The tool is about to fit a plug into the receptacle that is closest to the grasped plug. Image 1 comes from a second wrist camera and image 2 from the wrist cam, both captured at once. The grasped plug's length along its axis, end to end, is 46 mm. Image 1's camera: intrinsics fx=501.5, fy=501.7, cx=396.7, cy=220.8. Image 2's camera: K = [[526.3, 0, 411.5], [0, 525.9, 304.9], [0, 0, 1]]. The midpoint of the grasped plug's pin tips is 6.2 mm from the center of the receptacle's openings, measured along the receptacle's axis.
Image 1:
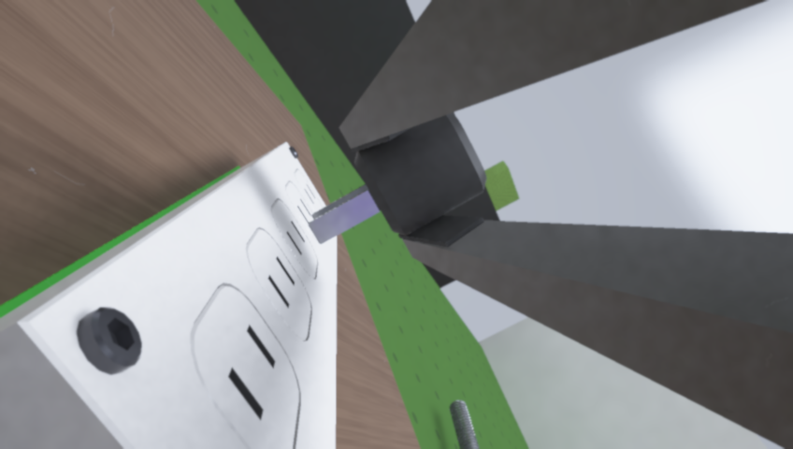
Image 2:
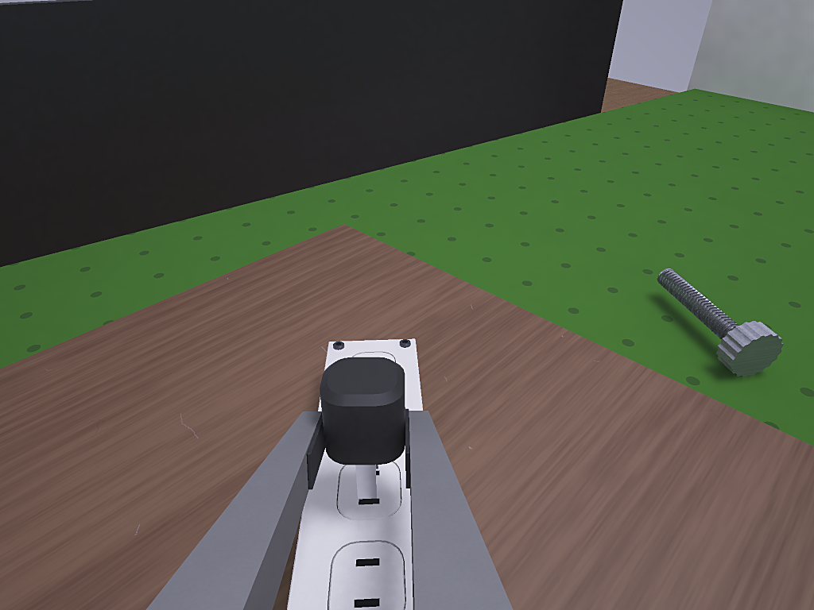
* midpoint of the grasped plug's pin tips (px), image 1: [315, 228]
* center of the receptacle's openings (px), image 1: [296, 237]
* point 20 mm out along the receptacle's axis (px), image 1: [359, 201]
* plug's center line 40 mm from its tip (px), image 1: [445, 155]
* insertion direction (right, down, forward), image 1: [-0.87, 0.50, 0.01]
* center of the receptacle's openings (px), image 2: [369, 486]
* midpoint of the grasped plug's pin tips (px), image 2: [368, 482]
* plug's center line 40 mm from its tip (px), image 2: [363, 389]
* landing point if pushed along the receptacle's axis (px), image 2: [369, 494]
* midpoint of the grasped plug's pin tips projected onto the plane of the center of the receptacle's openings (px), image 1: [295, 240]
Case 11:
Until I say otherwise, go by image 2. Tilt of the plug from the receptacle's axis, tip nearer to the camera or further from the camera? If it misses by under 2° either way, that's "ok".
ok
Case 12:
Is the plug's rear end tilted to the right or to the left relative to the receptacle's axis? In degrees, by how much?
right, 1°
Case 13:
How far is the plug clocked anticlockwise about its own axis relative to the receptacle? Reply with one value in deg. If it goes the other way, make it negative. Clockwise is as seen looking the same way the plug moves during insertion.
-2
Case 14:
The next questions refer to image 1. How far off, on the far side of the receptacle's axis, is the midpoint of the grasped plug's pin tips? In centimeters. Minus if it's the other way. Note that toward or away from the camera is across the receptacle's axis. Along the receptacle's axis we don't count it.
-0.3
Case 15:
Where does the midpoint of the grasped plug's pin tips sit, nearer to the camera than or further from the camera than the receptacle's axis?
nearer
